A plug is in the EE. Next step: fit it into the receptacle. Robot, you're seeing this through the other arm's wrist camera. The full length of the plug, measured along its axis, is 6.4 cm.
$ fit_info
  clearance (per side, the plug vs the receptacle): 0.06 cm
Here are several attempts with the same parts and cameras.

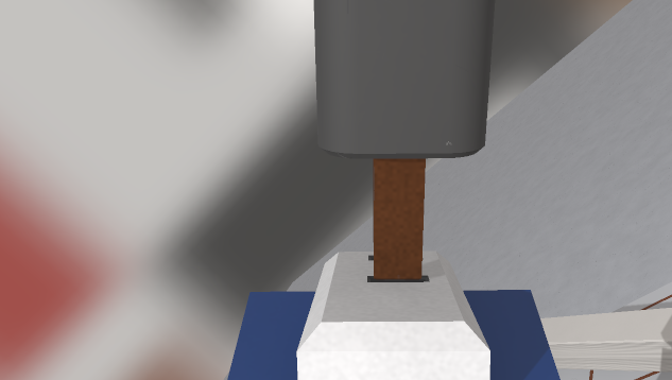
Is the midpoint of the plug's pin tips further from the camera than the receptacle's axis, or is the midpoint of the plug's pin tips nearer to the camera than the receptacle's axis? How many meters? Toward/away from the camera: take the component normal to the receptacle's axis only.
0.0018 m nearer
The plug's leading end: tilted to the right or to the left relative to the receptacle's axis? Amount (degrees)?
1.1° left
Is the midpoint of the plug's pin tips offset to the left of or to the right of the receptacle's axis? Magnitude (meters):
0.0002 m left
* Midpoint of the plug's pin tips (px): [395, 259]
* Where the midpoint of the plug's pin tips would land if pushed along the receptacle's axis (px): [395, 270]

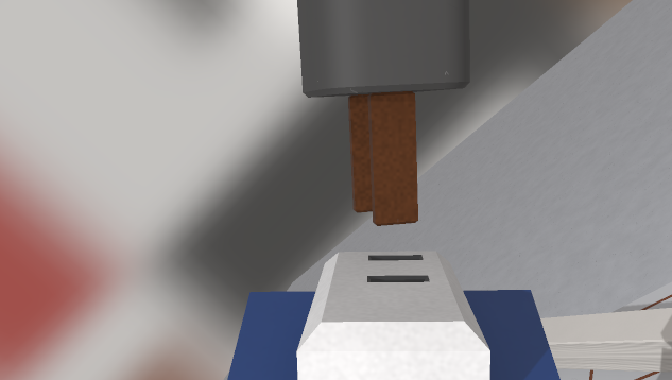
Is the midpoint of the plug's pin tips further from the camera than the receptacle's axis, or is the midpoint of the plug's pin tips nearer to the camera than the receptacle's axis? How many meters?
0.0060 m further
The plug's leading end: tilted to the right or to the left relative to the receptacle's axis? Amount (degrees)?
1.7° right
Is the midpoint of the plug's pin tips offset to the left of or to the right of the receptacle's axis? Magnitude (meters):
0.0018 m left
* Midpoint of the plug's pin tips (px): [383, 217]
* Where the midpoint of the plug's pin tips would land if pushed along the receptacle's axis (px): [384, 258]

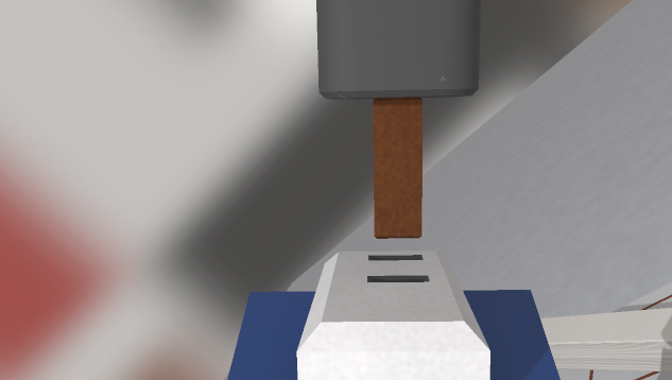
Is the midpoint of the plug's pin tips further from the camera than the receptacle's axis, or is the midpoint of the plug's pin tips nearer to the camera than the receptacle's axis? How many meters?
0.0000 m
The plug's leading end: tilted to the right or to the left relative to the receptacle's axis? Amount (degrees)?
0.0°
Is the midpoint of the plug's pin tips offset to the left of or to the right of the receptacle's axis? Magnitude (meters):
0.0000 m
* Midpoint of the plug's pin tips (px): [396, 229]
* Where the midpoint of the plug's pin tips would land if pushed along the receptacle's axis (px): [396, 267]

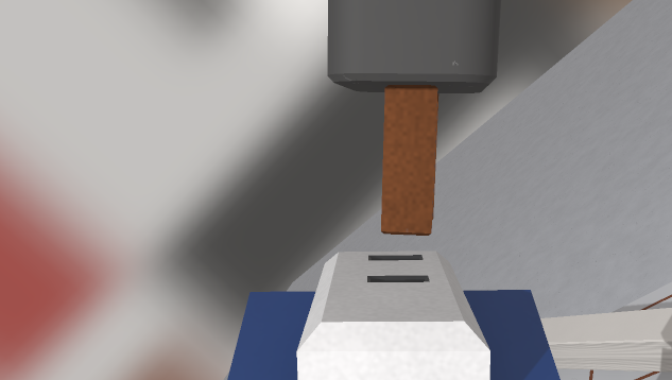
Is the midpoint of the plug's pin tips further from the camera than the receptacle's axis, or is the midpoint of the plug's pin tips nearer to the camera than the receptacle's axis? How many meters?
0.0048 m nearer
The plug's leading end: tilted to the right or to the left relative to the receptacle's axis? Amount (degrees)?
2.1° left
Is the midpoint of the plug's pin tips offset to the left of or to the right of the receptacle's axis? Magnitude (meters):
0.0017 m right
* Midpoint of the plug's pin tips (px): [408, 227]
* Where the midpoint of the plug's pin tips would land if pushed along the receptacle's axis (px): [408, 276]
